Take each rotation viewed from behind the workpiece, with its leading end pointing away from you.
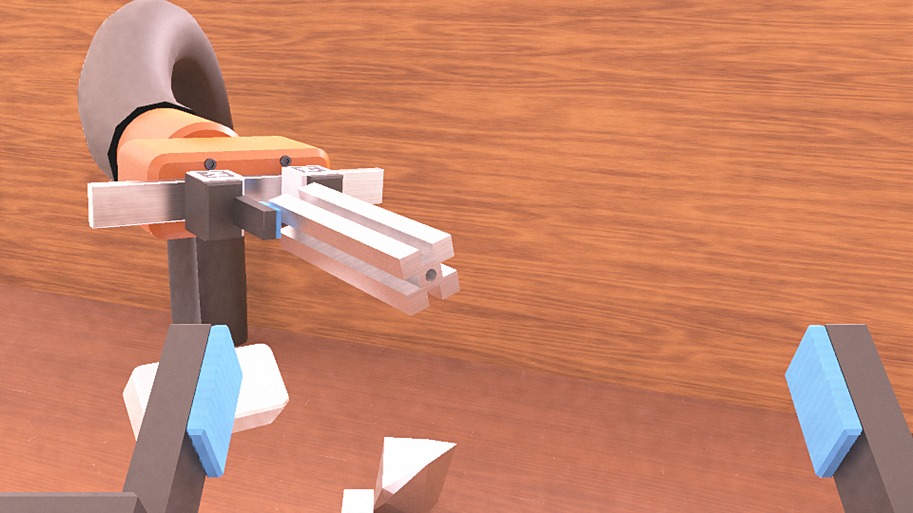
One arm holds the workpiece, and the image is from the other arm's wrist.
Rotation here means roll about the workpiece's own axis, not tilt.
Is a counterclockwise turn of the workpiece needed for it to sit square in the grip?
yes
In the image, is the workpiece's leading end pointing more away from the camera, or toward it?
toward
